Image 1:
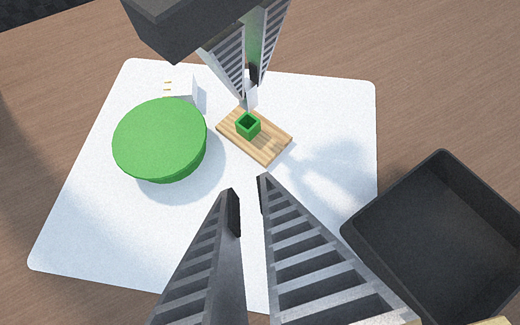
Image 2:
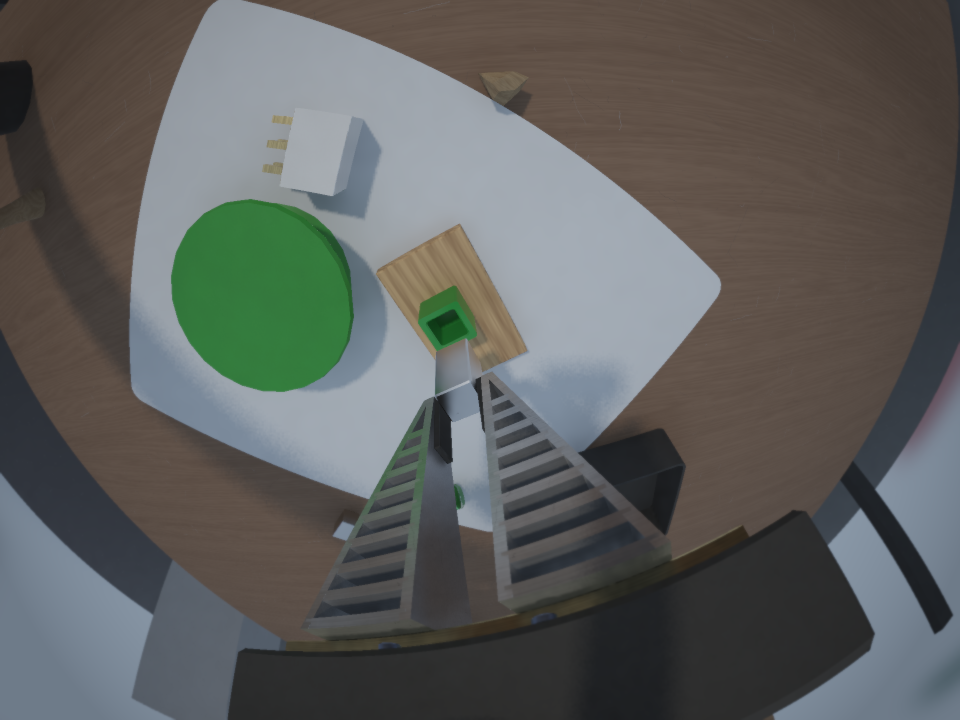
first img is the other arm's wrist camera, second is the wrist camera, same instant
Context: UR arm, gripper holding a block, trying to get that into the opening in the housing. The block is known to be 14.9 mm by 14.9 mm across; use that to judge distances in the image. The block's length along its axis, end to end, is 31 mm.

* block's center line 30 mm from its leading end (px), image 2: (461, 400)

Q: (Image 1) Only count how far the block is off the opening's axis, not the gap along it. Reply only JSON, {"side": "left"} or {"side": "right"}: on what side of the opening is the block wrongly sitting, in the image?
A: {"side": "right"}

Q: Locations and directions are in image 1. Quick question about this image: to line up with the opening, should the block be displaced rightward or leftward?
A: It should be displaced leftward.
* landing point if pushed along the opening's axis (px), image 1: (250, 120)
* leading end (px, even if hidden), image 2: (458, 357)
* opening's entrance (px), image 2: (447, 328)
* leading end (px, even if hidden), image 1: (249, 105)
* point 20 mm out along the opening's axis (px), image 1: (246, 111)
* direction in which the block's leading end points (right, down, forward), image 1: [0.05, 0.43, 0.90]
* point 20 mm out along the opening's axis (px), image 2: (448, 349)
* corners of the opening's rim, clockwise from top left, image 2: (426, 323), (453, 309), (469, 333), (441, 347)
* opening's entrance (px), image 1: (247, 121)

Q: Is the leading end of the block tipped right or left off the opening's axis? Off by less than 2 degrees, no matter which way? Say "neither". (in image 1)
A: neither

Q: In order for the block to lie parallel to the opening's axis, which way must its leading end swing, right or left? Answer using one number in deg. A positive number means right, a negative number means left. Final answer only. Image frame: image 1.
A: -1

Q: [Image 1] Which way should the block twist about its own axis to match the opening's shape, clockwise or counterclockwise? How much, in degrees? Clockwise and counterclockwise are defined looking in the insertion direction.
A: counterclockwise, 2 degrees
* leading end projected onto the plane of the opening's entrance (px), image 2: (456, 327)
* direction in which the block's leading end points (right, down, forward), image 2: [-0.08, -0.53, 0.84]

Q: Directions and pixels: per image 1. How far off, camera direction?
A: 1.4 mm too far from the camera.
